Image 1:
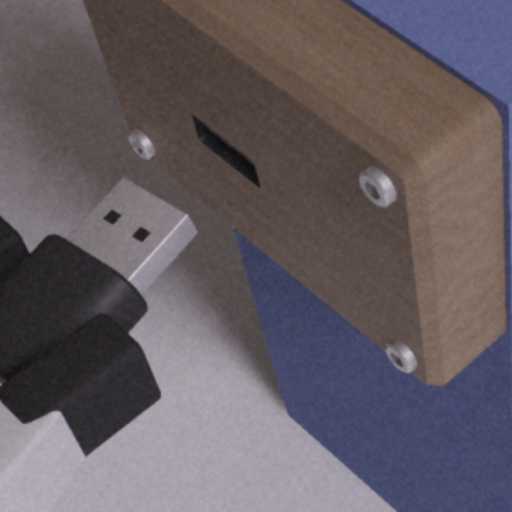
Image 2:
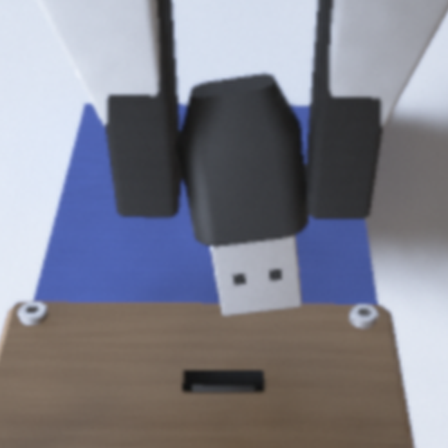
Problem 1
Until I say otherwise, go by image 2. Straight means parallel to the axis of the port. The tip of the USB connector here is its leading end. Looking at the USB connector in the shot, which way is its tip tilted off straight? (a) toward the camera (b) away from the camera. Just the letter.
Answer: a
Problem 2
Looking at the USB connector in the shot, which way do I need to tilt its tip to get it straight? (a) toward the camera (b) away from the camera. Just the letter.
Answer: b
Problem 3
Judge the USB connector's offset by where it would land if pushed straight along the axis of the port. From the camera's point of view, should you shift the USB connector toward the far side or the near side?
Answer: The near side
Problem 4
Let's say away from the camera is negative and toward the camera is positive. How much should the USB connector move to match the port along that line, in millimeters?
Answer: +8.2 mm
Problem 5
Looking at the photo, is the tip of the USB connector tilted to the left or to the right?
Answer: To the right.
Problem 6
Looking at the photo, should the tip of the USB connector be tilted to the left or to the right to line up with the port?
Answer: To the left.
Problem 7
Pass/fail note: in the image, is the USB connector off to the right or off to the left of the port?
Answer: Off to the right
